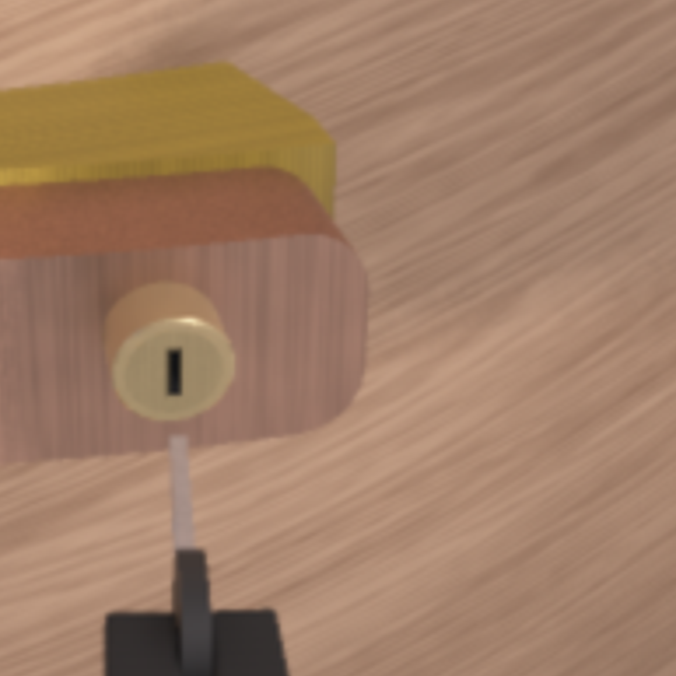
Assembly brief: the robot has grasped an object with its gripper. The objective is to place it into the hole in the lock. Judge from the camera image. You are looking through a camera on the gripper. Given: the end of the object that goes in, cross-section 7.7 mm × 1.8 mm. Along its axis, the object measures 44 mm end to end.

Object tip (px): (176,444)
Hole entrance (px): (174,372)
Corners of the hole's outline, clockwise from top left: (165,348), (181,347), (182,395), (166,396)
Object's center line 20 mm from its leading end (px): (183,550)
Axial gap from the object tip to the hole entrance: 18 mm
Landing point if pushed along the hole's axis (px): (155,374)

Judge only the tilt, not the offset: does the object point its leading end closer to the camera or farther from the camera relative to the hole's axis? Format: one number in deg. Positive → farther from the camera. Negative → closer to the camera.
-3

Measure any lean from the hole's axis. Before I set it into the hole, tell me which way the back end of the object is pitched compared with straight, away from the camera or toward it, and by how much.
Away from the camera by 3°

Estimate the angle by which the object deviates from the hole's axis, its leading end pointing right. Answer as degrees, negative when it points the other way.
8

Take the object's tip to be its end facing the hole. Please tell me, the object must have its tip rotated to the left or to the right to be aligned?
To the left.

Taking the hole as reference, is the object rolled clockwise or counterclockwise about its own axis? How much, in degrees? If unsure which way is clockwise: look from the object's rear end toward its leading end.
2° clockwise

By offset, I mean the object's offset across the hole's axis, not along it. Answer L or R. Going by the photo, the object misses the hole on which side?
L

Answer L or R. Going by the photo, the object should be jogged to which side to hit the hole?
R
